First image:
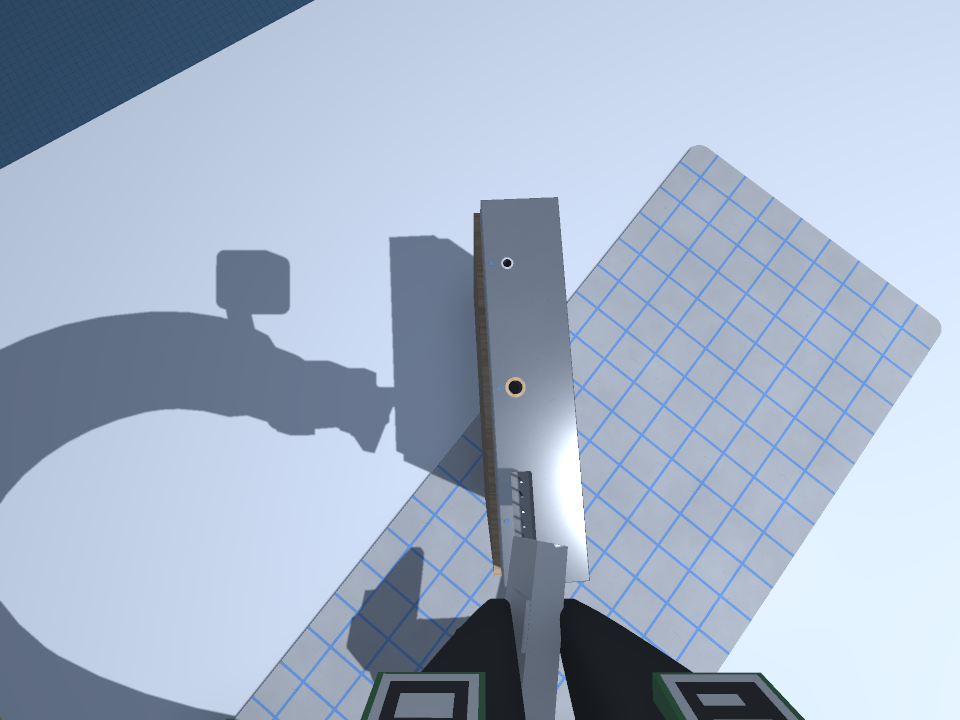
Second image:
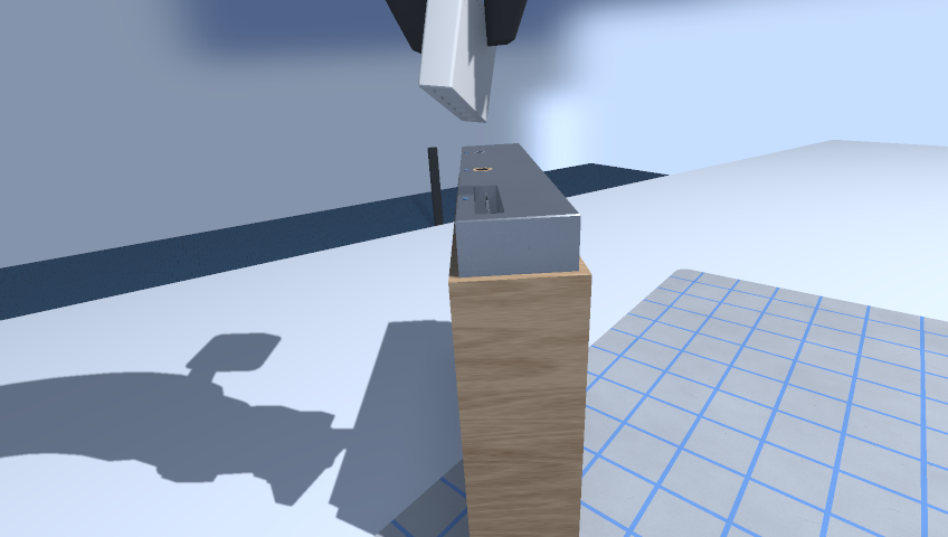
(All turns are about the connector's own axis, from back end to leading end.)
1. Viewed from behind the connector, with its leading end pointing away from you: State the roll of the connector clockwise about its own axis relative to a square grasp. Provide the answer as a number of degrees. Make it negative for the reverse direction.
10
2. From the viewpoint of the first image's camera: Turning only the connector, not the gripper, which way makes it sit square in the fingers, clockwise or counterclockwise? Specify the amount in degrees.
10 degrees counterclockwise
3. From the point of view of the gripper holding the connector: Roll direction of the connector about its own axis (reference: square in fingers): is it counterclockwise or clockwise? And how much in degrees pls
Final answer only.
10 degrees clockwise
